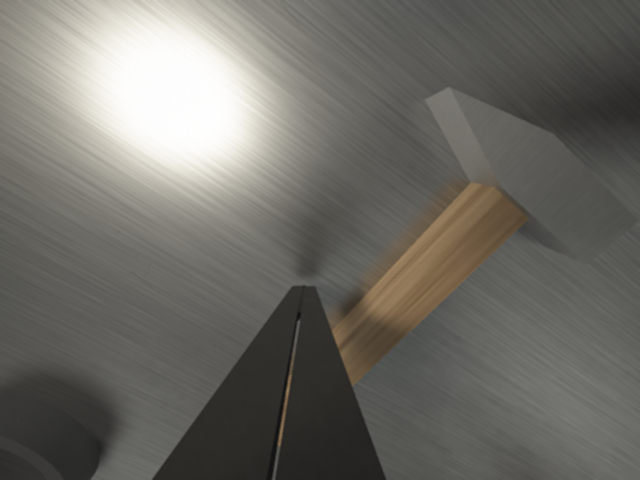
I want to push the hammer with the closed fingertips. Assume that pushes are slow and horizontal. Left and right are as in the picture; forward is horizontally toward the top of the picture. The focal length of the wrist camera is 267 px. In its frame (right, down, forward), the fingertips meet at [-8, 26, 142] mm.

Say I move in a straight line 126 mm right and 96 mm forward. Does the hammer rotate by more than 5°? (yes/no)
yes
